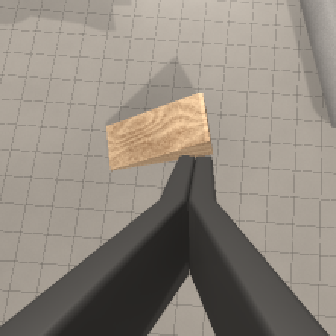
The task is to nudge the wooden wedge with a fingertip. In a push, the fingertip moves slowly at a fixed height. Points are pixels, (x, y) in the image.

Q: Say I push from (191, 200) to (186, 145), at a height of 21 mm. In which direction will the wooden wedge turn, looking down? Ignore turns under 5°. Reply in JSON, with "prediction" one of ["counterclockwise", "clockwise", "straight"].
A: {"prediction": "counterclockwise"}

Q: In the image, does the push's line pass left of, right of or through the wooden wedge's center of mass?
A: Right of it

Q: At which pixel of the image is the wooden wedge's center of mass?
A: (171, 133)
